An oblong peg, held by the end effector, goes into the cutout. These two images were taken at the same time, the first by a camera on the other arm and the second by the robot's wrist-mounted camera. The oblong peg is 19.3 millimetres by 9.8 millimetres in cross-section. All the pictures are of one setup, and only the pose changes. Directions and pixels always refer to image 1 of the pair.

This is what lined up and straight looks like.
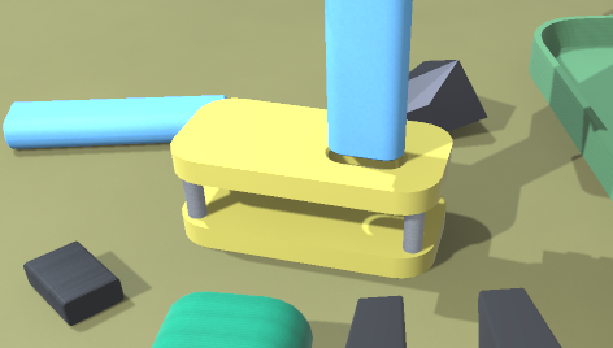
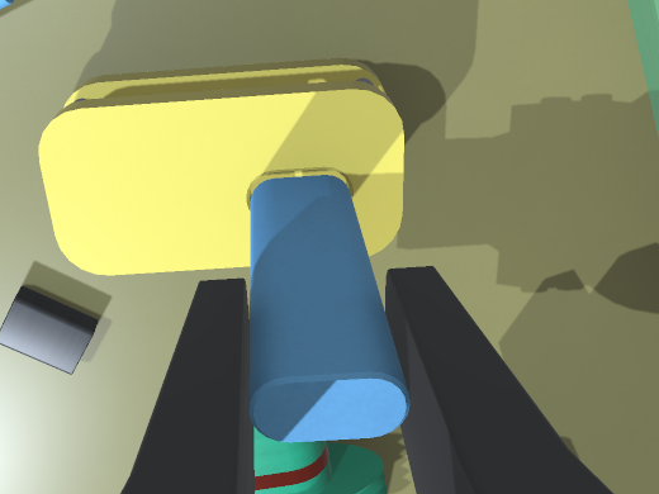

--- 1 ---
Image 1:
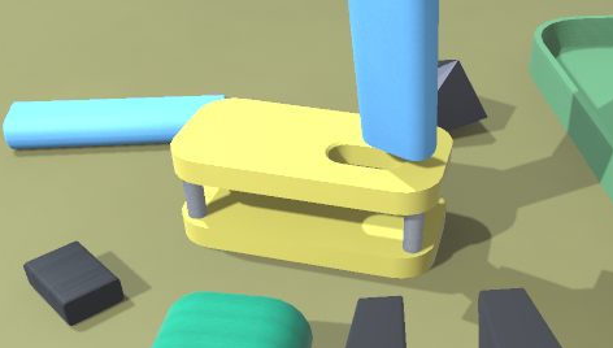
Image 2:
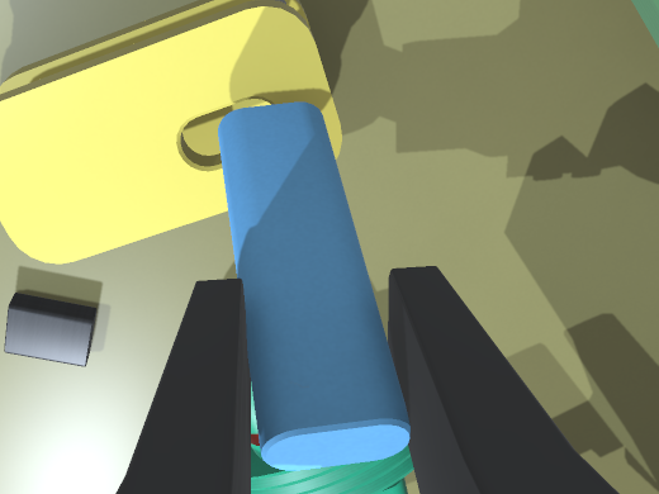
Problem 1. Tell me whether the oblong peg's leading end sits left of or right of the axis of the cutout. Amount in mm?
Right, 8.0 mm

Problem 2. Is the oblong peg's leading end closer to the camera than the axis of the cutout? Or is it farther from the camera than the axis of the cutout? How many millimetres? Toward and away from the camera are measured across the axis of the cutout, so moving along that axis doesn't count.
Closer, 1.0 mm

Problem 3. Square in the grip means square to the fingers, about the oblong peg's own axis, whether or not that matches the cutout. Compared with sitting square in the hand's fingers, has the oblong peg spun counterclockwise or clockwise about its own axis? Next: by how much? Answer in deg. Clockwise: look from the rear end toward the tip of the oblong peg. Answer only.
Clockwise, 1 degree

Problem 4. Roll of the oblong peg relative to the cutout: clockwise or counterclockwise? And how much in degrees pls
Clockwise, 15 degrees
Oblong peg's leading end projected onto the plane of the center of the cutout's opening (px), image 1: x=398, y=157

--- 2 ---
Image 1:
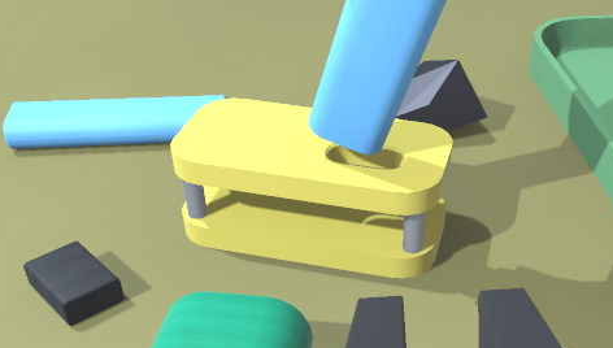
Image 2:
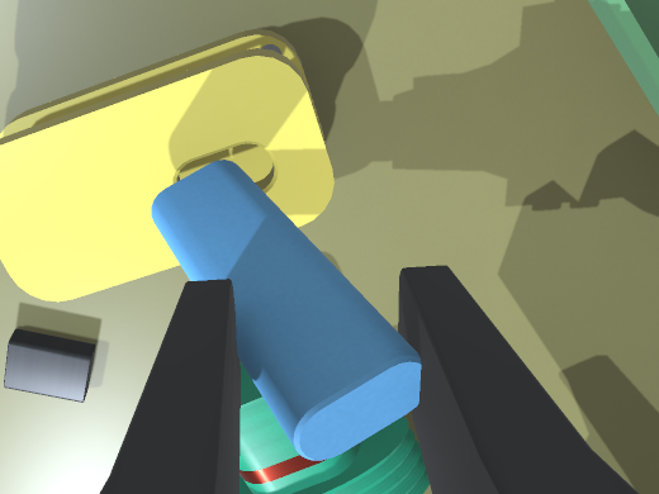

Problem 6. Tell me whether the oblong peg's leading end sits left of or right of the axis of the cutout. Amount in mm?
Left, 5.2 mm

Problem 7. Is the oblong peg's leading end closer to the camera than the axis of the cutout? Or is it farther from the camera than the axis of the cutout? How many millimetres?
Farther, 1.4 mm

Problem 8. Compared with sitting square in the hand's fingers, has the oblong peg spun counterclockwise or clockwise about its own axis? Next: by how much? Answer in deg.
Counterclockwise, 18 degrees

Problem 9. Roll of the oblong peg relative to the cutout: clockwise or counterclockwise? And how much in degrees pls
Counterclockwise, 4 degrees
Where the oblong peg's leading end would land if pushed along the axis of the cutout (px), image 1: x=345, y=151

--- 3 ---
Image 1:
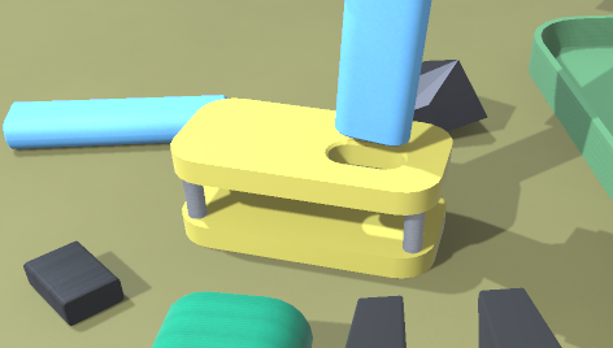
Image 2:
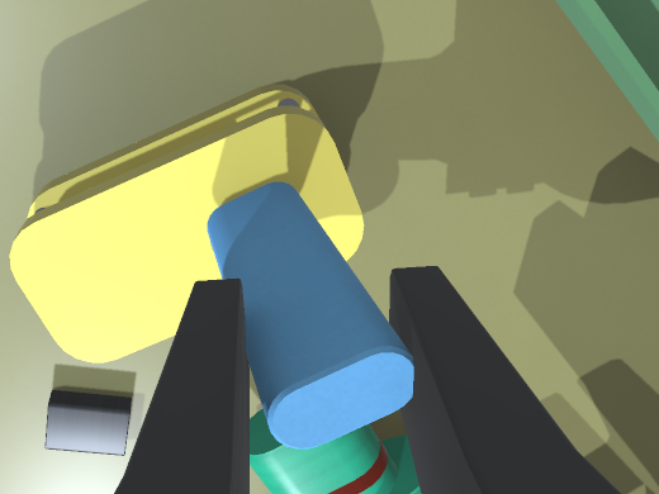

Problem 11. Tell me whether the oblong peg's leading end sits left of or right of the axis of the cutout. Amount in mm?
Right, 1.4 mm

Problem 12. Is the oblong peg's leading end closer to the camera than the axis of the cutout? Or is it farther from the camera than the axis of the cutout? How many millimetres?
Farther, 4.7 mm

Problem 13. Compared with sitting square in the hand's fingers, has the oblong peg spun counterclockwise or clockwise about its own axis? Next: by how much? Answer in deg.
Counterclockwise, 19 degrees

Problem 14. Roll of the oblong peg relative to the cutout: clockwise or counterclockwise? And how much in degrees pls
0 degrees
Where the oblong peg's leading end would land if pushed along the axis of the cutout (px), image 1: x=372, y=145
